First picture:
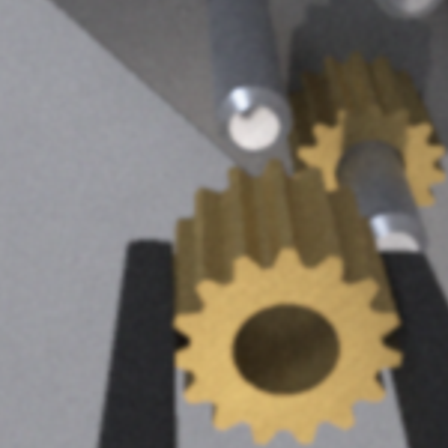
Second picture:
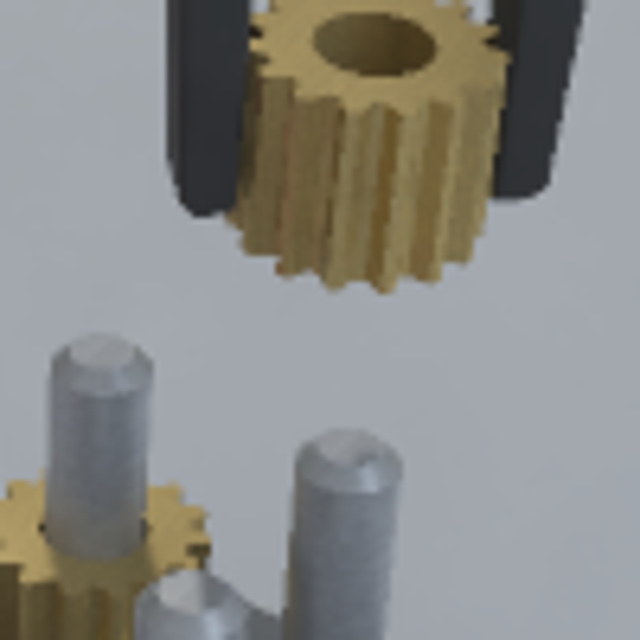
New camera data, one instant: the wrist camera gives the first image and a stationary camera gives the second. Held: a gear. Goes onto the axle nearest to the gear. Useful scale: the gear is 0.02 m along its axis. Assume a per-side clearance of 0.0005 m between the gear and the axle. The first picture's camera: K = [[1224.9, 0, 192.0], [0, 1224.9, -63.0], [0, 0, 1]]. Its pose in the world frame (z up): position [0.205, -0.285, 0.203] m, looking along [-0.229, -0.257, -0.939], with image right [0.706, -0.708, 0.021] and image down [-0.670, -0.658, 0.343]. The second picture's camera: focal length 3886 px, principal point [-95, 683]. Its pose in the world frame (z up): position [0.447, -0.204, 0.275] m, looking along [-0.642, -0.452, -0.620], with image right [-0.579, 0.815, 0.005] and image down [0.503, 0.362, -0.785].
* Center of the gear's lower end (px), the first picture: [273, 249]
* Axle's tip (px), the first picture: [254, 127]
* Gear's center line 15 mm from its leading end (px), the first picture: [282, 321]
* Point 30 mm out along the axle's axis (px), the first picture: [271, 248]
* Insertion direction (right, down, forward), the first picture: [-0.02, -0.34, 0.94]
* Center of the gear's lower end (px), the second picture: [353, 220]
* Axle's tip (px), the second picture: [350, 447]
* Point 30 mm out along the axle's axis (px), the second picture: [373, 194]
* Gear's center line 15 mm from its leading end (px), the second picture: [368, 90]
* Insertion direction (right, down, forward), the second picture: [-0.01, 0.78, 0.62]
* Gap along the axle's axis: 24.8 mm
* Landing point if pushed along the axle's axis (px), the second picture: [335, 427]
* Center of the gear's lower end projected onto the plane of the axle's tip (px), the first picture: [258, 149]

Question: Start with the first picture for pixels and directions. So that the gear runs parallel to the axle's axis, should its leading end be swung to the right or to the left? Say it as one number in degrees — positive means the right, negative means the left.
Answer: 0

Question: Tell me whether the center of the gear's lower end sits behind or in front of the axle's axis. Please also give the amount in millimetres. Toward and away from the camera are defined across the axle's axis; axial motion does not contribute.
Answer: 3.7 mm behind

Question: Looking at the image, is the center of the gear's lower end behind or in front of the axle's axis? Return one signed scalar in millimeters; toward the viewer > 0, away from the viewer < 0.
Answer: -3.7

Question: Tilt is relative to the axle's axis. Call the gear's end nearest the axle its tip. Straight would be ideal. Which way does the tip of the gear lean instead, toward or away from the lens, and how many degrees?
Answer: Away from the lens, 2°

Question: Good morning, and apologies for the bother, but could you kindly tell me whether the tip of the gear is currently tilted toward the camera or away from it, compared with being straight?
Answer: Away
